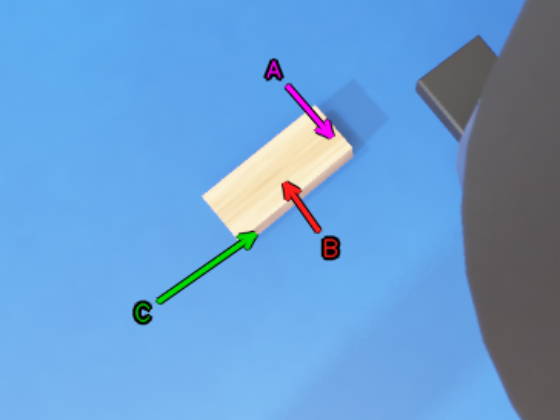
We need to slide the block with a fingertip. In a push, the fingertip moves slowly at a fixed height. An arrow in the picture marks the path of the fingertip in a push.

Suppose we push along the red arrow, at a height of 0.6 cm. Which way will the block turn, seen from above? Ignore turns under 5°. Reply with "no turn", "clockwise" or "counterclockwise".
no turn
